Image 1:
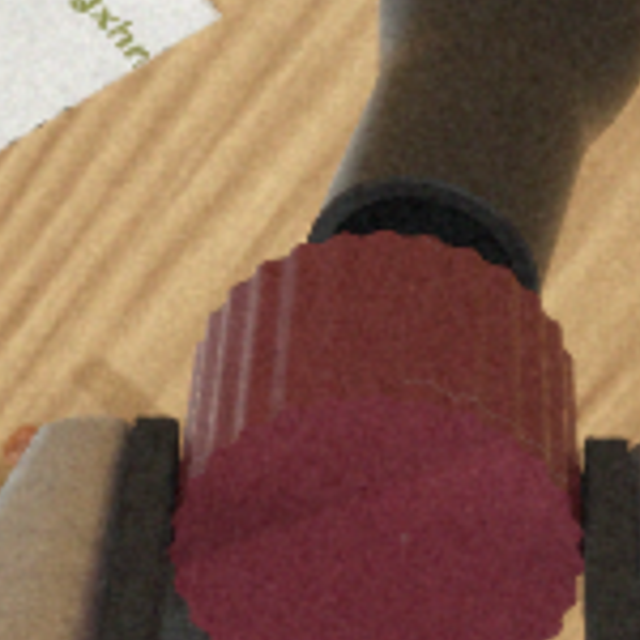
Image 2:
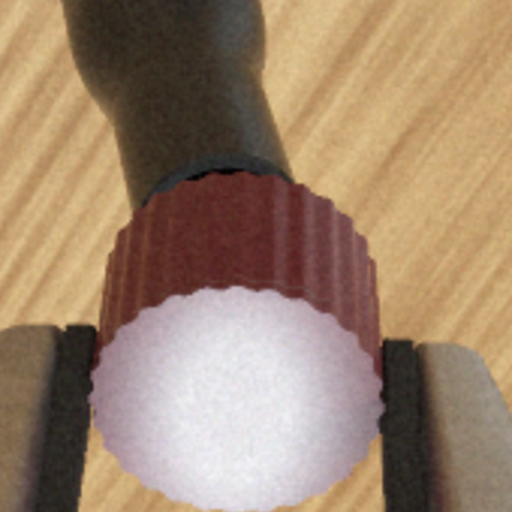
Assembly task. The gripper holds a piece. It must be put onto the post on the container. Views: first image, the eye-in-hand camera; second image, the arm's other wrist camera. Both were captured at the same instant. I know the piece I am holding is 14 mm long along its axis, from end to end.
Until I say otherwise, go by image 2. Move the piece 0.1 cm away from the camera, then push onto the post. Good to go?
No. Swing the piece's tail end 11 degrees right and 3 degrees away from the camera, pivoting on its leading end. Then make that move, and guide it straight on.
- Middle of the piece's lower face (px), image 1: [383, 388]
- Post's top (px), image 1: [419, 279]
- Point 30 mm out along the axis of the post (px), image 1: [288, 634]
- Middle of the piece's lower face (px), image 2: [241, 284]
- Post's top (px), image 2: [220, 225]
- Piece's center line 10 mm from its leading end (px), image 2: [237, 369]
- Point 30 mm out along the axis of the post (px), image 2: [292, 484]
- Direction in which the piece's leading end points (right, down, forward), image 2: [0.05, -0.52, 0.85]
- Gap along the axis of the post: 0.9 cm
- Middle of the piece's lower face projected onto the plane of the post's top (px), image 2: [221, 215]
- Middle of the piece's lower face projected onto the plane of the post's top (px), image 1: [418, 293]
